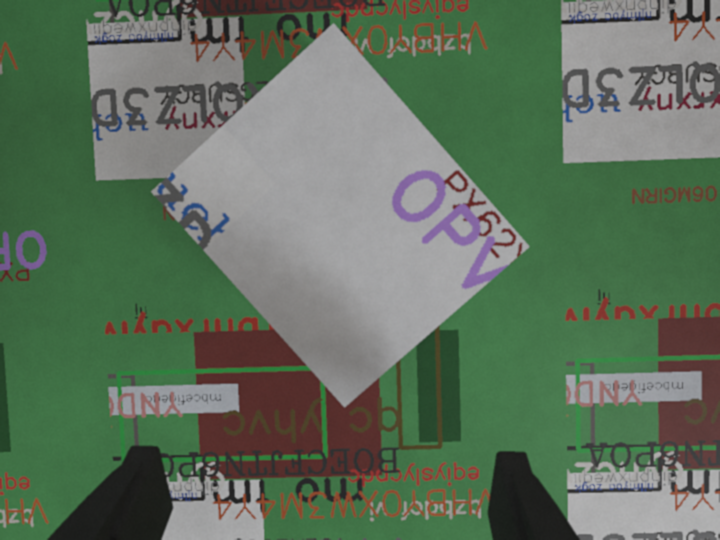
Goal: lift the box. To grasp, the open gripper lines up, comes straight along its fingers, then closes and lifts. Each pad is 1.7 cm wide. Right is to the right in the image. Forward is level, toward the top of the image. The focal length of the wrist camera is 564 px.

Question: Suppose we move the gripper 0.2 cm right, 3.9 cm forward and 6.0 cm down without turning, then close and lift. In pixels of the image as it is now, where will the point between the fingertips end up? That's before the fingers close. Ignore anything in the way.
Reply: [350, 282]

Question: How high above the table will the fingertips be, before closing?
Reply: 1.7 cm

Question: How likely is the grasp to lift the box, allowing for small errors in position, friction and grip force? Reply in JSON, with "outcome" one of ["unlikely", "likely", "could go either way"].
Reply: {"outcome": "unlikely"}

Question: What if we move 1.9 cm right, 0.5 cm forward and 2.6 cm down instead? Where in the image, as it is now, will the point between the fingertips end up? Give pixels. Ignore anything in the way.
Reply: [405, 421]
